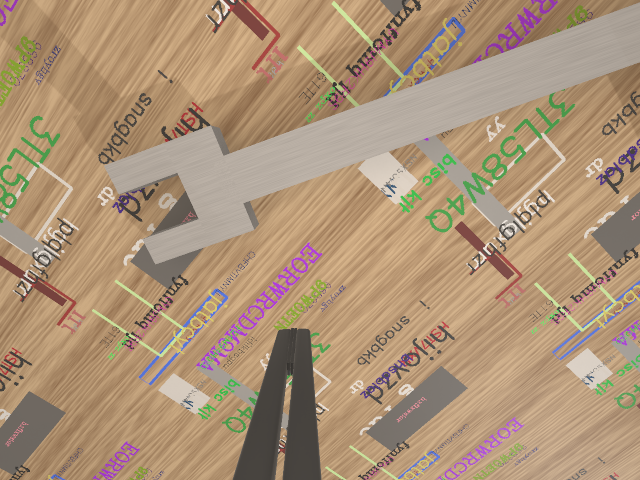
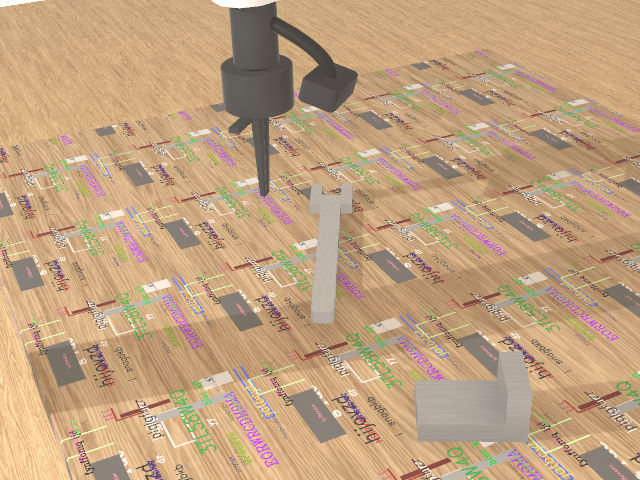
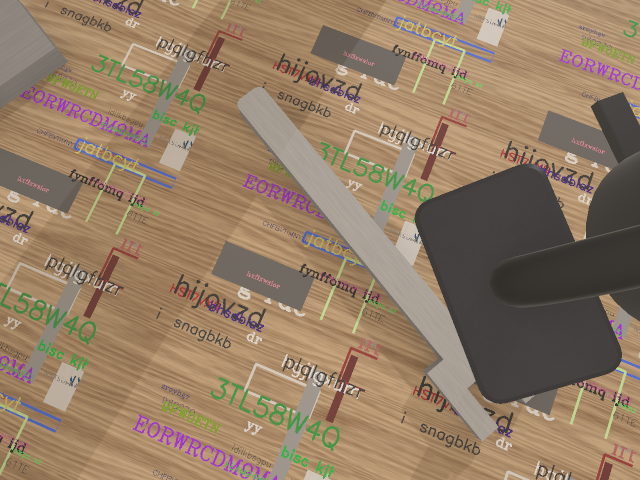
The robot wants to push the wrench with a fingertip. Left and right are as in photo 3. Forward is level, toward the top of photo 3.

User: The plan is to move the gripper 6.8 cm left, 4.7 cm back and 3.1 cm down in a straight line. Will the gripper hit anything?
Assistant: Yes
